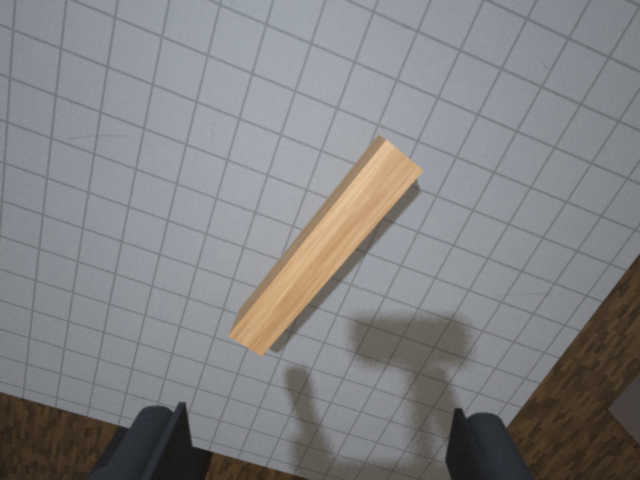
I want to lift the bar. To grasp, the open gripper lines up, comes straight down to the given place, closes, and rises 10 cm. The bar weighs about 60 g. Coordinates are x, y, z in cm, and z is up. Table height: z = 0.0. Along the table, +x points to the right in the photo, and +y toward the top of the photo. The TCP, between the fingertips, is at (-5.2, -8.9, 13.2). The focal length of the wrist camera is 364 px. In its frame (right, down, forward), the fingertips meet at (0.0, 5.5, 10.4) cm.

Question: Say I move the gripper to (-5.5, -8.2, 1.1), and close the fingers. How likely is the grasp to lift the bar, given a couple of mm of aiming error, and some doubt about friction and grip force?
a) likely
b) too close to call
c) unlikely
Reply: a

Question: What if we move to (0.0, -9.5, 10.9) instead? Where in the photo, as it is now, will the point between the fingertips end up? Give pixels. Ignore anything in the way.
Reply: (469, 388)

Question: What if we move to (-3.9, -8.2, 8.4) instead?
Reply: (352, 317)

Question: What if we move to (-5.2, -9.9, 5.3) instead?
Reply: (322, 311)

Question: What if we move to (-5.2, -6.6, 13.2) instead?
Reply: (319, 366)
